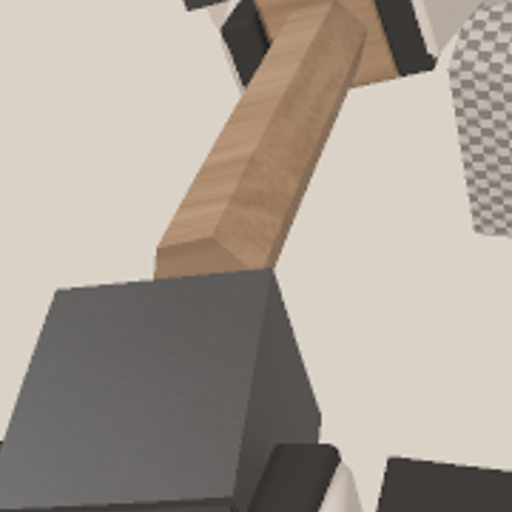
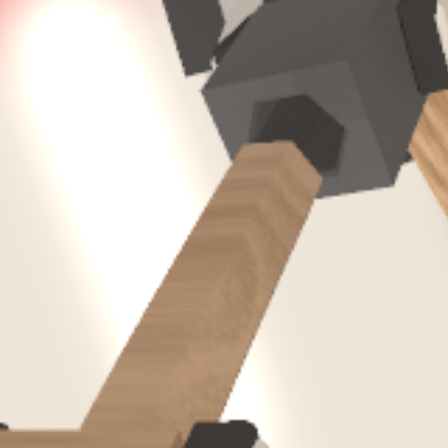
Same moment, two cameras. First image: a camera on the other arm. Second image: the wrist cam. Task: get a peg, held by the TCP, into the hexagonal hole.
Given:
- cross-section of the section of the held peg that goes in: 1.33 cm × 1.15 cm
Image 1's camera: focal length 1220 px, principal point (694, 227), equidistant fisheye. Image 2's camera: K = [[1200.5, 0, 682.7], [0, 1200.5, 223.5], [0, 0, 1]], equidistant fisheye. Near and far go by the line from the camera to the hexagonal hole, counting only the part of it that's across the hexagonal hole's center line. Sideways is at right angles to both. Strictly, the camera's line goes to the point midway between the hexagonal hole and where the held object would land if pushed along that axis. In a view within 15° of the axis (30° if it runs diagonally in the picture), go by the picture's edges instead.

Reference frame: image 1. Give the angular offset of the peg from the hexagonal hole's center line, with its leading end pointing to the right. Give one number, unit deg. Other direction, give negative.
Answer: -7
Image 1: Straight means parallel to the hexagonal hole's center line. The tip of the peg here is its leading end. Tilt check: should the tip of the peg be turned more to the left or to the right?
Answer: right
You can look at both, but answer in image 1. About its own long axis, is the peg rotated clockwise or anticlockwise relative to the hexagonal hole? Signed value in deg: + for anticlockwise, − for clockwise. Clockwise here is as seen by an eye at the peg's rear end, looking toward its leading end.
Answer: -9
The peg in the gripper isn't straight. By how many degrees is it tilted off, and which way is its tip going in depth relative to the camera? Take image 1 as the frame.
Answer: 3°, tip toward the camera
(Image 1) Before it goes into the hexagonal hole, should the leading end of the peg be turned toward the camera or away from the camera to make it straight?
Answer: away
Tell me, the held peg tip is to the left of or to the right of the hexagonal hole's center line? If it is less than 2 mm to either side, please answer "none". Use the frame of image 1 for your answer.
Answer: none
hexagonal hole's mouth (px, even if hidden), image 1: (191, 355)
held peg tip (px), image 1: (204, 286)
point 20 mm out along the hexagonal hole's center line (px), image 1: (222, 229)
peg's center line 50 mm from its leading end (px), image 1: (307, 75)
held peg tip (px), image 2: (275, 181)
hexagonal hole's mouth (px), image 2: (296, 138)
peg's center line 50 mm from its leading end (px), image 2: (156, 418)
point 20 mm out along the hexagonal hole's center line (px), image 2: (253, 223)
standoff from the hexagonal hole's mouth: 10 mm
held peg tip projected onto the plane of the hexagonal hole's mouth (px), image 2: (296, 141)
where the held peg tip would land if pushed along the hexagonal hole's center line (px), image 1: (188, 353)
